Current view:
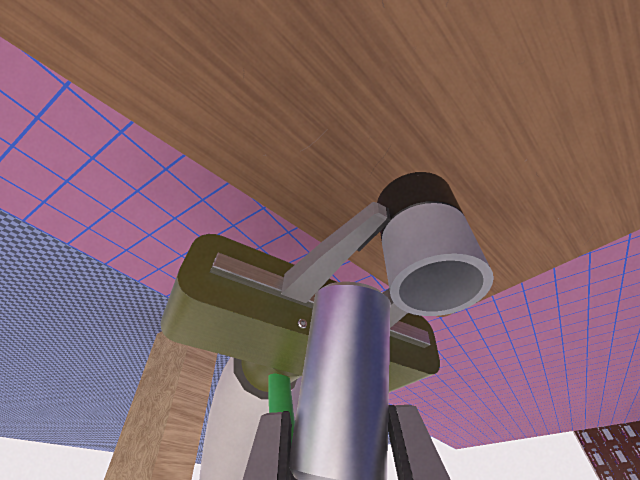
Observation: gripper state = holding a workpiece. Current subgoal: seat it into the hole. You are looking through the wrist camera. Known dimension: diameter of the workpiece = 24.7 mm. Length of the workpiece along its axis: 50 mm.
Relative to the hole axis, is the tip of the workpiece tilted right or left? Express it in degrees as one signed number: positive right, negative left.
10

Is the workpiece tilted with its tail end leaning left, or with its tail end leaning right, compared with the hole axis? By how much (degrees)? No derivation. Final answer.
left, 10°

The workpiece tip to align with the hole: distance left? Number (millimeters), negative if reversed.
-28.7

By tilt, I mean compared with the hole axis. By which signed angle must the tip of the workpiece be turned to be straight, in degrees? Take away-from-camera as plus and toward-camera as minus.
+12°

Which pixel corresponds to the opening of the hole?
(440, 288)

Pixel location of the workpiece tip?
(352, 295)

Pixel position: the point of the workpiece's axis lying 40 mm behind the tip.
(340, 436)

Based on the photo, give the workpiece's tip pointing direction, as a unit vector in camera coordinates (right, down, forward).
[0.13, -0.84, 0.52]

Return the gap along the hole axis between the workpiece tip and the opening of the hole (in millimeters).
2.9 mm

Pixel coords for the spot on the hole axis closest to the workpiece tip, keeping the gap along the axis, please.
(442, 295)

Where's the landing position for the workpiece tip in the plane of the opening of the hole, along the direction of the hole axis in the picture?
(352, 288)

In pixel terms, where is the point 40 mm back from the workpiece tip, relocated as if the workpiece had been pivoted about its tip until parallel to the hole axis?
(359, 431)
